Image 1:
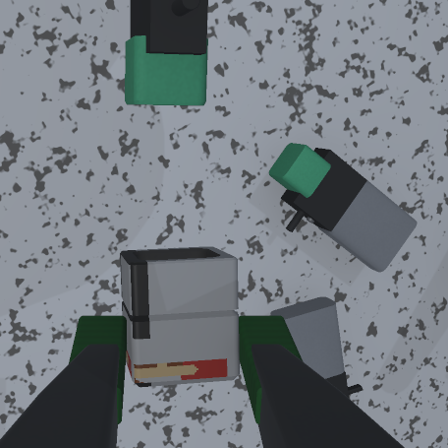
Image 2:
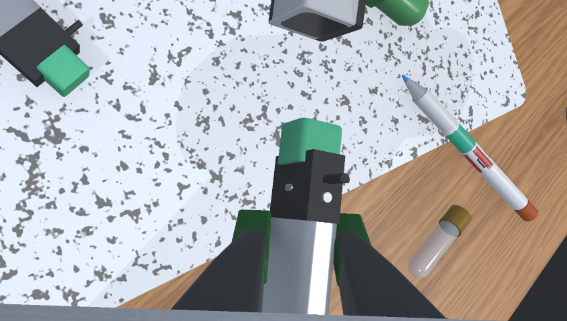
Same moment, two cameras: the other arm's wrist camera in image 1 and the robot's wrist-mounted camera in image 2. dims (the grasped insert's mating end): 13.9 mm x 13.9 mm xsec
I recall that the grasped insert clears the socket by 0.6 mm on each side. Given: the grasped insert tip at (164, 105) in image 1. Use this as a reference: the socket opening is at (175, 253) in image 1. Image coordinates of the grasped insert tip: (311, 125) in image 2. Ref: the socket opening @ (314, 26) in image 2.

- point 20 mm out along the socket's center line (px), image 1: (172, 154)
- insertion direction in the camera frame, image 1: [0.03, 0.99, 0.10]
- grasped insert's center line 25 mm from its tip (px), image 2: (302, 212)
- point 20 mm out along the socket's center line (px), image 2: (305, 93)
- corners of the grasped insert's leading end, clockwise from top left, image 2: (281, 124), (303, 116), (343, 126), (318, 132)
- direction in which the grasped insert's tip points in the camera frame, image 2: [0.11, -0.98, 0.14]
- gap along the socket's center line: 29.3 mm
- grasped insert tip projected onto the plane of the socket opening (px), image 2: (325, 25)
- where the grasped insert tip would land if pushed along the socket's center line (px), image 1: (168, 256)
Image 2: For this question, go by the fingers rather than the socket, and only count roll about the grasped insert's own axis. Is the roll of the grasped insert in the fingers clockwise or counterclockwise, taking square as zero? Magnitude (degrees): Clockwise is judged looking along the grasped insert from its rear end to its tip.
clockwise, 27.2°
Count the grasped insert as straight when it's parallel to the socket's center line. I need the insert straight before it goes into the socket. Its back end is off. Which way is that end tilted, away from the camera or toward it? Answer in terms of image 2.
Toward the camera.
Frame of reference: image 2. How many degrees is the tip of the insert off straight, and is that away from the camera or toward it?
6.3°, away from the camera
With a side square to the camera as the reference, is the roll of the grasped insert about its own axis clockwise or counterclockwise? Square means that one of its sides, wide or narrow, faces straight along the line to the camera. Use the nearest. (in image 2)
clockwise
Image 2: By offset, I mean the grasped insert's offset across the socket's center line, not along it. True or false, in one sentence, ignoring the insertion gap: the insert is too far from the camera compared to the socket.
False, it is not too far from the camera.
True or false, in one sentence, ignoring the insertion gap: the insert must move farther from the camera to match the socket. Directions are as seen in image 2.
True, it must move farther from the camera.
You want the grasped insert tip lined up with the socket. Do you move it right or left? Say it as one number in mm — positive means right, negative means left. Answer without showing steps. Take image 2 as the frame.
-3.2
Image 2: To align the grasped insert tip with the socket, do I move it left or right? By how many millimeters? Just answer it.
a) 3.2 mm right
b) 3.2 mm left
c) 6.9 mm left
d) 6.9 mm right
b
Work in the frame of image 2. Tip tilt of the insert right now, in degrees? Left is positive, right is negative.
+1.7°
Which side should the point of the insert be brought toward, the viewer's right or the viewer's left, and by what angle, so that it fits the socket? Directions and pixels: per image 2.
The viewer's right, 1.7°
